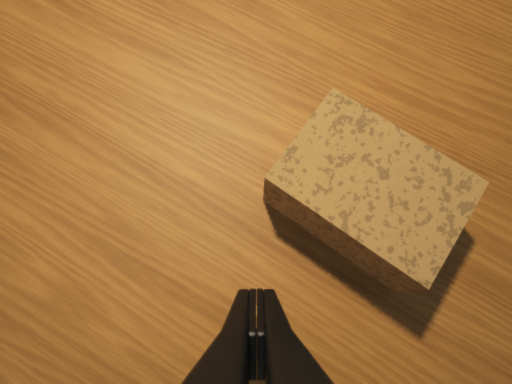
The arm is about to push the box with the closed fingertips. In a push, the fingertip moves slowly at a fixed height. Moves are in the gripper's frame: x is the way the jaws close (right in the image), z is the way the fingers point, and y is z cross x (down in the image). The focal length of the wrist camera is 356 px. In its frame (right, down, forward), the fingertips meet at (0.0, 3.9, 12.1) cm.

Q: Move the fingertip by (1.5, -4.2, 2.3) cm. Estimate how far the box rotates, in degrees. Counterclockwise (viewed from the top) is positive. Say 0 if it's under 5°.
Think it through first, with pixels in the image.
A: The push goes from (256, 308) to (294, 175).
In the image, it goes mostly up.
The center of mass is at (364, 192).
The push's line passes left of the center of mass.
Pushing up, left of the center of mass, turns it clockwise.
Answer: -25

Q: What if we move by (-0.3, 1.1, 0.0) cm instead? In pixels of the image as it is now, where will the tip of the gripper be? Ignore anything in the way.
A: (247, 337)

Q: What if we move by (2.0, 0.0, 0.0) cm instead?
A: (314, 307)
